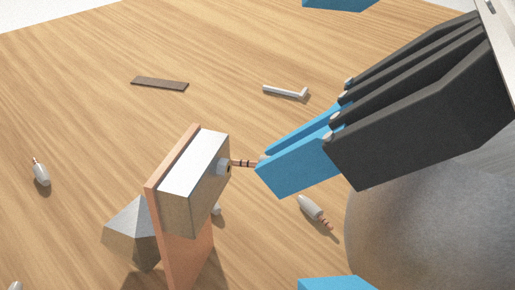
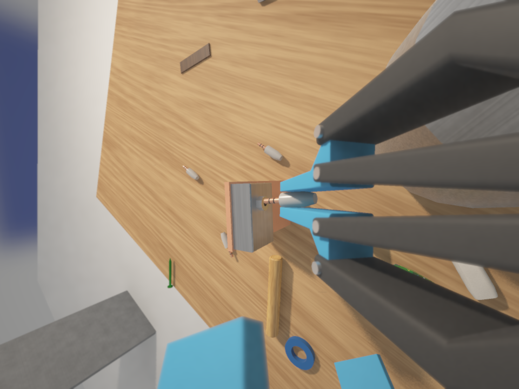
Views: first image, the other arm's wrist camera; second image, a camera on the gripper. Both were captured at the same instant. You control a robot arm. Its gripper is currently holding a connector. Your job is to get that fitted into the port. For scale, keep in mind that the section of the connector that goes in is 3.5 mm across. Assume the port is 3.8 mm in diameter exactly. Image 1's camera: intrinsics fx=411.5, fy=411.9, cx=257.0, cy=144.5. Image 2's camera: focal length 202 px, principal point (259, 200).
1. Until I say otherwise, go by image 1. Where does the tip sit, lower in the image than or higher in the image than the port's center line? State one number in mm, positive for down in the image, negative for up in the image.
-4
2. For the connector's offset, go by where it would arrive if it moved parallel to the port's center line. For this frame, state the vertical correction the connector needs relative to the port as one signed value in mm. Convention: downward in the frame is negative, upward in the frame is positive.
-4 mm
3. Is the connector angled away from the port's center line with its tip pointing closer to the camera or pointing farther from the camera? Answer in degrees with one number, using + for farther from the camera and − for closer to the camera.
1
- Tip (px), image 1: (232, 162)
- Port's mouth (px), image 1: (228, 169)
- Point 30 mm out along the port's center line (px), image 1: (288, 182)
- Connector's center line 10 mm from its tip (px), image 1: (252, 164)
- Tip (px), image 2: (264, 201)
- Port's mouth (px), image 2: (265, 203)
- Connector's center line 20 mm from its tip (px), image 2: (291, 199)
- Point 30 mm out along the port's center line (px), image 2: (308, 204)
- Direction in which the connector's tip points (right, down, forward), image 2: [-0.78, 0.05, 0.63]
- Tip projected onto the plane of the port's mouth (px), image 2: (262, 201)
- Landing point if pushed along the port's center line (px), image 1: (229, 161)
